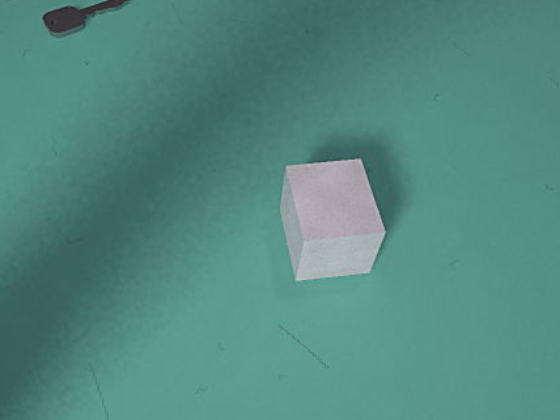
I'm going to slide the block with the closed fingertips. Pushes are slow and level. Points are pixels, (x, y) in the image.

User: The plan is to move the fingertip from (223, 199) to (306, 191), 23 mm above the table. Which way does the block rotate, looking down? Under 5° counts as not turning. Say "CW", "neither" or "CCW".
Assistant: CW
